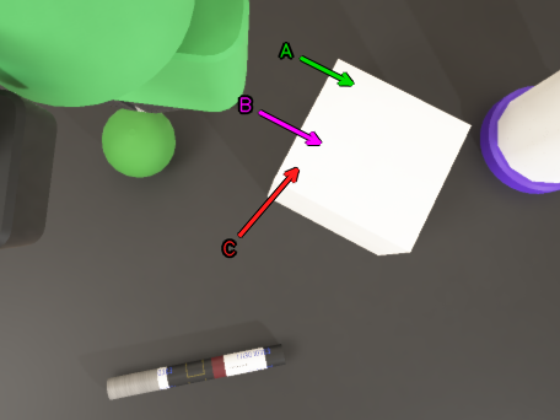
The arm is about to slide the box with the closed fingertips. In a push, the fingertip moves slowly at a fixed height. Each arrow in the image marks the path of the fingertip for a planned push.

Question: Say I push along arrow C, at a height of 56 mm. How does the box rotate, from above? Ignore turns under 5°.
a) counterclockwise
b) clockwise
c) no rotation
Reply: b
